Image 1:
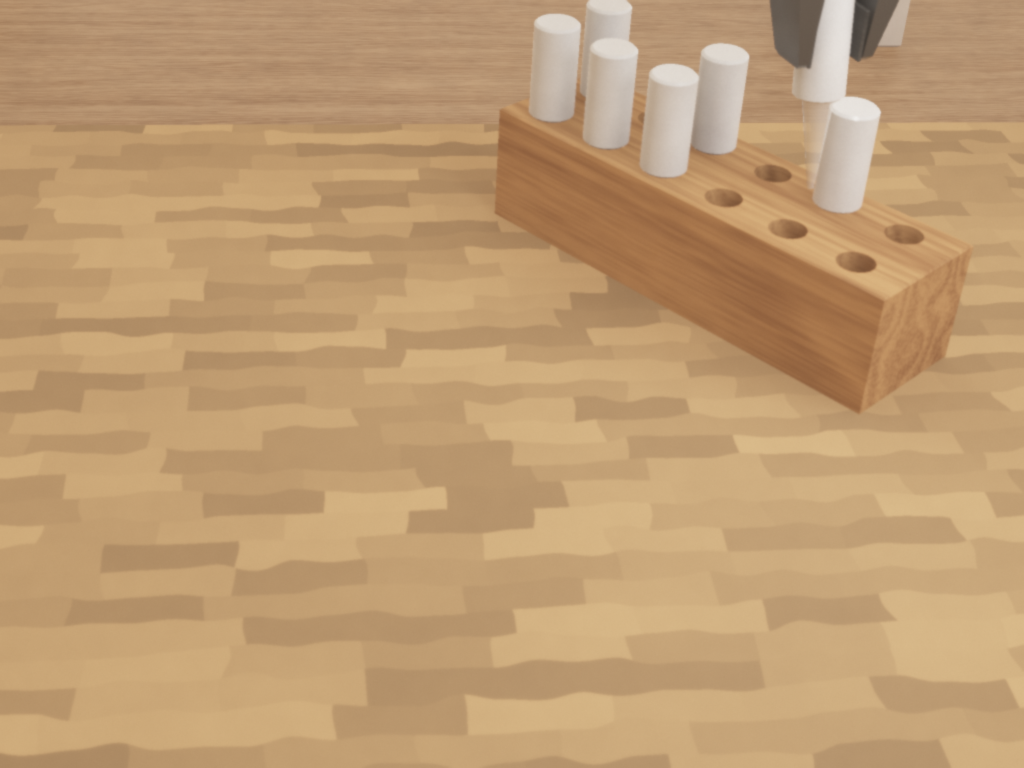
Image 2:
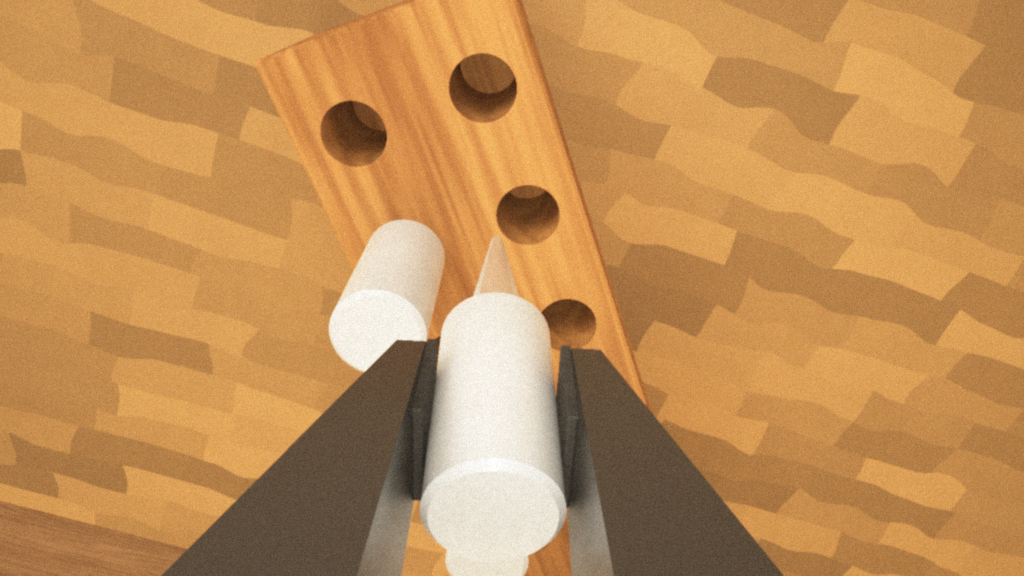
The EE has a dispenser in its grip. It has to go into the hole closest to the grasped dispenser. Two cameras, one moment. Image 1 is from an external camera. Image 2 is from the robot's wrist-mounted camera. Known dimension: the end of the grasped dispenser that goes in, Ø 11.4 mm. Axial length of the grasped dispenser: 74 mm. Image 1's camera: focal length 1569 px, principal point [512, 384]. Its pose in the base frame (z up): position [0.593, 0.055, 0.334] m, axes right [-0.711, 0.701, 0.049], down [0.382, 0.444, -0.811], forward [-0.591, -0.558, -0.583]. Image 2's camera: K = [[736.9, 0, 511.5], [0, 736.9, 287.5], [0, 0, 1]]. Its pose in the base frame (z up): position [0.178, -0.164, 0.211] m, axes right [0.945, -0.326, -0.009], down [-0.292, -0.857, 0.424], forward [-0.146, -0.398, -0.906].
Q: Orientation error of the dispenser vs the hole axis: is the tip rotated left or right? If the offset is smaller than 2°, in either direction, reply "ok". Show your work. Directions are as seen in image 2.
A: Tip at [496, 240]
50 mm back along its center line: [494, 392]
If it were straight, that would be at [487, 363]
The difference has a component of 7.3 px right
At about 6.65 px/mm, that's 7.3 / 6.65 = 1.1 mm
Its back end leans asin(1.1 / 50) = 1° that way, so its tip points left
Answer: ok

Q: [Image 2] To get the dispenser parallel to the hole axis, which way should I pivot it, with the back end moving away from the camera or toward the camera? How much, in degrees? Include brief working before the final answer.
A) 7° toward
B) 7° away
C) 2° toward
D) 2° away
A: If it were straight, the dispenser would be seen about 21° from end-on
It's seen about 28° from end-on
Its back end leans 28 - 21 = 7° away from the camera, so its tip points toward the camera
Answer: A
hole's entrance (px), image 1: [787, 229]
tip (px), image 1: [810, 187]
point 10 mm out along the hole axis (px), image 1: [792, 205]
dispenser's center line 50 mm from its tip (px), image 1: [822, 53]
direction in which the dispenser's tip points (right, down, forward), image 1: [0.01, 0.86, 0.51]
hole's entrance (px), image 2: [527, 215]
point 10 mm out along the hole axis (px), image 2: [528, 231]
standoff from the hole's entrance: 15.8 mm
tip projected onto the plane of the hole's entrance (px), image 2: [498, 215]
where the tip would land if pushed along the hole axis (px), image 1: [803, 225]

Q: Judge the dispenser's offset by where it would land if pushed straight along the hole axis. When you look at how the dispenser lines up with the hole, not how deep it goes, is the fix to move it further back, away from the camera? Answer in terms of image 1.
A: No

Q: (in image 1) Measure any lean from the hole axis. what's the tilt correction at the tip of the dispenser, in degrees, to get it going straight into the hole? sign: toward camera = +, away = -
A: -4°

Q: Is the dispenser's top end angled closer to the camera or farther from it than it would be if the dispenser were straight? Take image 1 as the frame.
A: It's angled farther from the camera.
